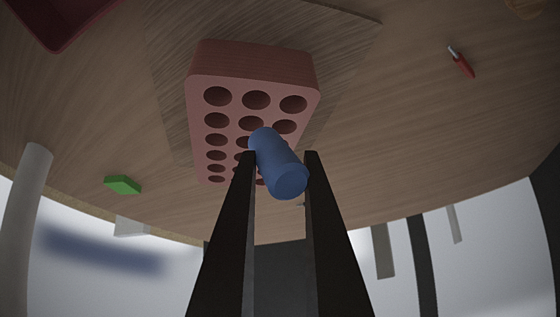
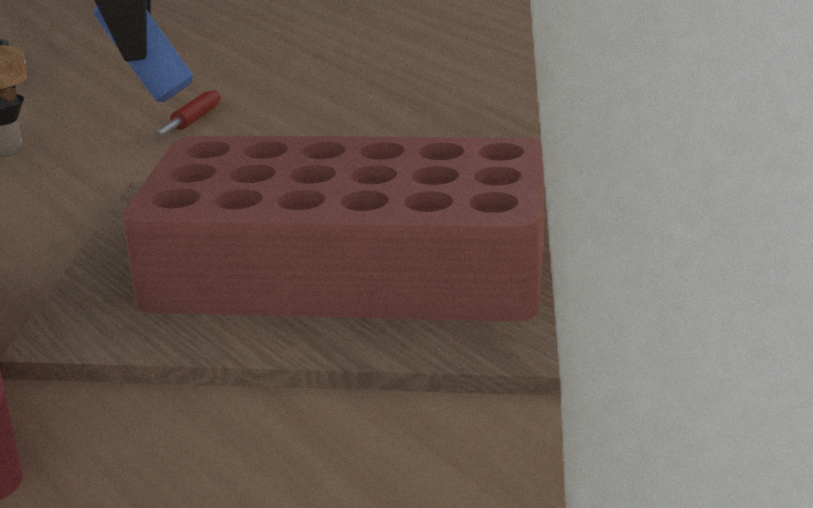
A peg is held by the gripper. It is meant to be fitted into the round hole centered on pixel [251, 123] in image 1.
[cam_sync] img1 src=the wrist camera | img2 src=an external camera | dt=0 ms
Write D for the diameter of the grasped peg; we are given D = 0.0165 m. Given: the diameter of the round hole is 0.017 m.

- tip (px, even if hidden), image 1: [263, 140]
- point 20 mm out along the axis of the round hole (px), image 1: [250, 149]
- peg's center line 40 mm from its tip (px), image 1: [290, 184]
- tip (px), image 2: [177, 92]
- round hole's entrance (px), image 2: [252, 173]
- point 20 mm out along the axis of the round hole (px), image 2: [247, 122]
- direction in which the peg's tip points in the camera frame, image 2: [0.56, 0.81, 0.17]
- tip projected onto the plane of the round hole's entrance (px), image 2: [187, 169]
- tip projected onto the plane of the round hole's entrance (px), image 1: [263, 97]

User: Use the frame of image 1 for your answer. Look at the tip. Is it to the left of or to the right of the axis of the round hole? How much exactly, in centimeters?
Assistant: right, 0.7 cm

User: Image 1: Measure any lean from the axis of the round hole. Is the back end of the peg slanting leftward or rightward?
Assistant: It slants rightward.

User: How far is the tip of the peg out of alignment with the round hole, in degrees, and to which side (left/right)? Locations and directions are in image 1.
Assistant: 13 degrees, left

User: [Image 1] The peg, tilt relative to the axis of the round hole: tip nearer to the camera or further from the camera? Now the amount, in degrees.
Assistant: further, 33 degrees

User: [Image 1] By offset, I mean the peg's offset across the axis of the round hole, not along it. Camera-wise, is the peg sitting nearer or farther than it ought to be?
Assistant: nearer

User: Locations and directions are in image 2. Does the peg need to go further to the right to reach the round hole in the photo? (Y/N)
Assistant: Y
